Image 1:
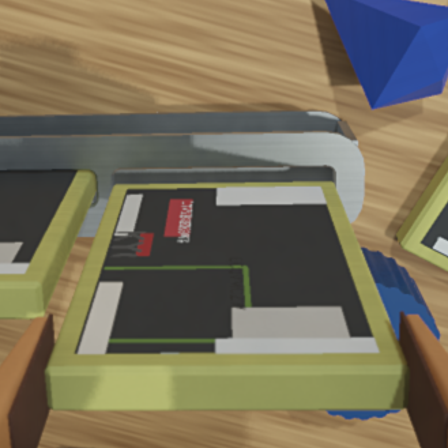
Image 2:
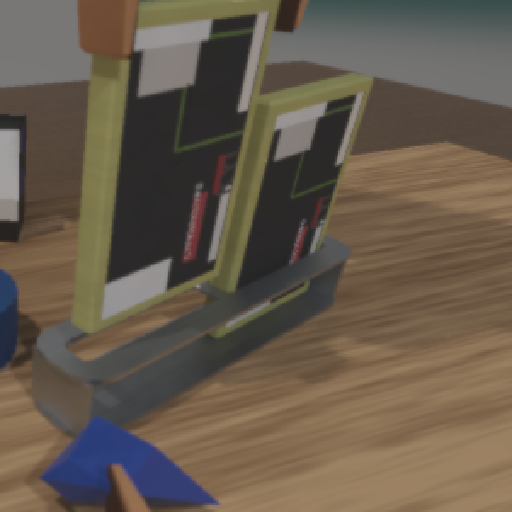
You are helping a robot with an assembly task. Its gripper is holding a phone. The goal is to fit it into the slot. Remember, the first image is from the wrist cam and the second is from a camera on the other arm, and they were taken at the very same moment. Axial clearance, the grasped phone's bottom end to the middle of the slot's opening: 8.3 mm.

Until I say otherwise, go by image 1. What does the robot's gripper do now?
It's lined up and straight, so push it straight in.
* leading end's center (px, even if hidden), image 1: (223, 196)
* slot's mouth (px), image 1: (223, 186)
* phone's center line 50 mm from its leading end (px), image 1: (224, 274)
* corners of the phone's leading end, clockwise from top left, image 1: (117, 186), (330, 183), (329, 206), (118, 208)
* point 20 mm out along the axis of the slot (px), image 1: (223, 211)
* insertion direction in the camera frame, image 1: [0.04, -0.26, 0.97]
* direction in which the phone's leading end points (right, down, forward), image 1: [0.04, -0.26, 0.97]
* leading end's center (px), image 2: (149, 299)
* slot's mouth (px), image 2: (146, 319)
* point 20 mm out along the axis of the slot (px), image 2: (153, 270)
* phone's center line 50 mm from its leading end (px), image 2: (170, 162)
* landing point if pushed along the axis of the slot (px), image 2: (146, 319)
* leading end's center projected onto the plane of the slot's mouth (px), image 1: (223, 186)
